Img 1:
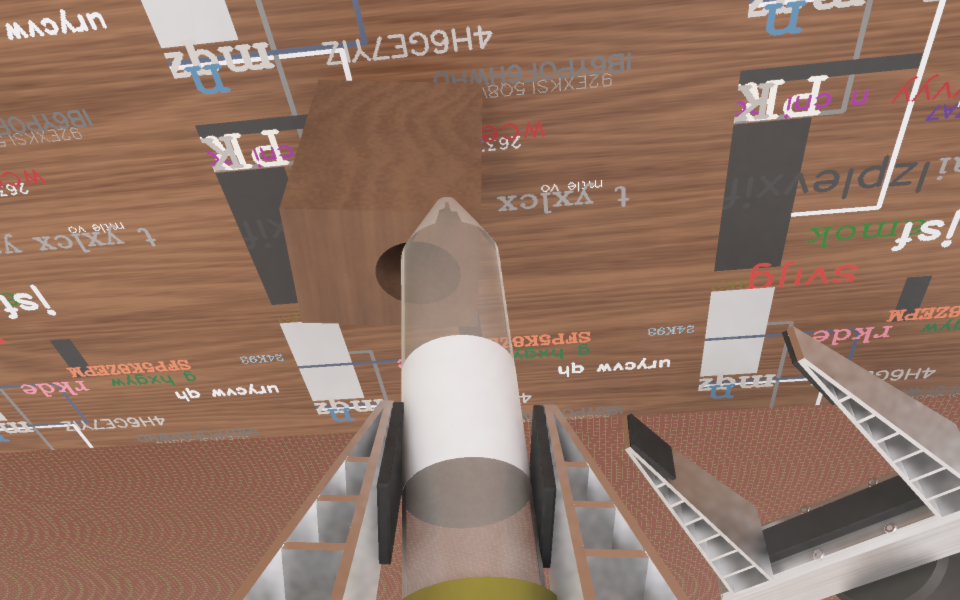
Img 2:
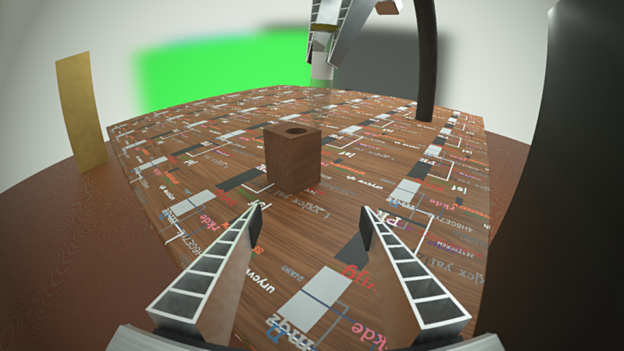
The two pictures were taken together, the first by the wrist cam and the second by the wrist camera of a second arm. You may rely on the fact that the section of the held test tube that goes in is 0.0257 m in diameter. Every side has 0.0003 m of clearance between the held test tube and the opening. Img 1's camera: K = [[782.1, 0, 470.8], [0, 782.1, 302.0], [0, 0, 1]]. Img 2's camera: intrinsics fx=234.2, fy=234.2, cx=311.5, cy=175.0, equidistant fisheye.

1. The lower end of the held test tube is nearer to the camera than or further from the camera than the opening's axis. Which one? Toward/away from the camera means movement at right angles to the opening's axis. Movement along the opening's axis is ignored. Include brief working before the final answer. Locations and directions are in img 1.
Img 1: tip at (446, 205), opening at (418, 274)
Img 2: tip at (317, 127), opening at (296, 130)
Let g be the gap along the axis, d the offset away from img 1's camera, and s the offset to the right in img 1
s ≈ 6.7 mm
In img 1 it looks -19.9 mm out along the axis: 0.69 g + 0.73 d - 0.01 s = -19.9
In img 2 it looks 3.4 mm out along the axis: 0.96 g - 0.17 d - 0.24 s = 3.4
Solving: g = 0.3 mm, d = -27.5 mm
Answer: Nearer

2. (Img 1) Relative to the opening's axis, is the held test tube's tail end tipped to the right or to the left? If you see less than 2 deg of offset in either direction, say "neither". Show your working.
Tip at (446, 205)
50 mm back along its center line: (455, 334)
If it were straight, that would be at (438, 336)
The difference has a component of 17.0 px to the right
At about 4.22 px/mm, that's 17.0 / 4.22 = 4.0 mm
Its tail end leans asin(4.0 / 50) = 5° that way, so its tip points to the left
Answer: Right

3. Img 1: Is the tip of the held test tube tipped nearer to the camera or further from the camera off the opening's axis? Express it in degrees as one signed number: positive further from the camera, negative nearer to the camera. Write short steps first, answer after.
If it were straight, the held test tube would be seen about 38° from end-on
It's seen about 37° from end-on
Its tail end leans 38 - 37 = 1° nearer to the camera, so its tip points further from the camera
Answer: 1
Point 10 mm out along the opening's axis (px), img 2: (296, 122)
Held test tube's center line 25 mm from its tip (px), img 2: (319, 108)
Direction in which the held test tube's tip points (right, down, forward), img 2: [-0.07, 0.86, 0.51]
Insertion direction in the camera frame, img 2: [0.00, 0.88, 0.47]
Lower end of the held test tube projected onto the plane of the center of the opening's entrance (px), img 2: (317, 128)
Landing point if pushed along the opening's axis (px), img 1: (446, 205)
